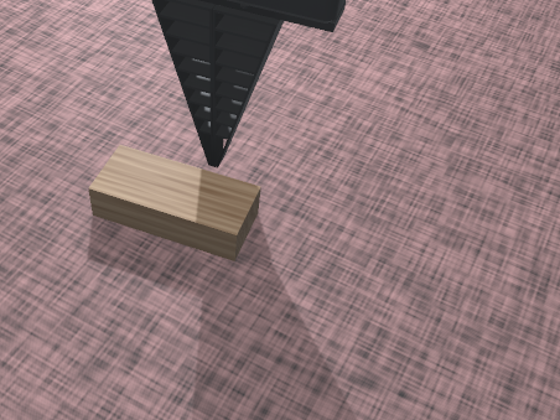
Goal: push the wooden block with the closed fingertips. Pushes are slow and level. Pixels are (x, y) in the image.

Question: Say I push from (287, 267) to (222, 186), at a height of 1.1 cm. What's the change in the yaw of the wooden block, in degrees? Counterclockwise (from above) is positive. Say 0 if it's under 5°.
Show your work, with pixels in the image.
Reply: In the image, it goes mostly up.
The center of mass is at (175, 201).
The push's line passes right of the center of mass.
Pushing up, right of the center of mass, turns it counterclockwise.
Answer: 23
